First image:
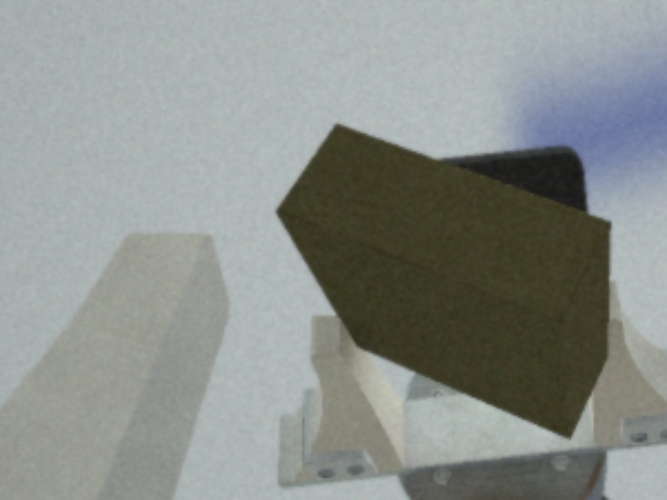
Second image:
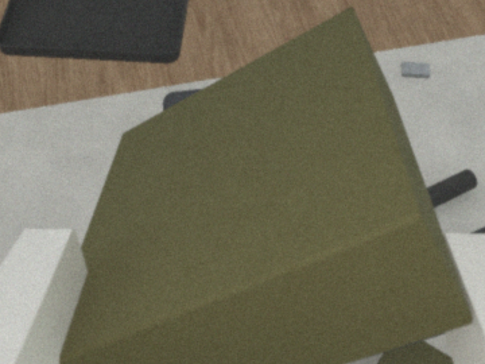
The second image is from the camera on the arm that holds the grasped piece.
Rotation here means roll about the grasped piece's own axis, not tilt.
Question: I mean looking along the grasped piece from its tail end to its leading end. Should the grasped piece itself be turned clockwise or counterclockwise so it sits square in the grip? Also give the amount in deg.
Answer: 31° clockwise

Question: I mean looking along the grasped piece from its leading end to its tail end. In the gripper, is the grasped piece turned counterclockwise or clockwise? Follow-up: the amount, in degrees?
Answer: 31° clockwise

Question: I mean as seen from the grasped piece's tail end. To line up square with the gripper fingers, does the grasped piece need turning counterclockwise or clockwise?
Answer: clockwise
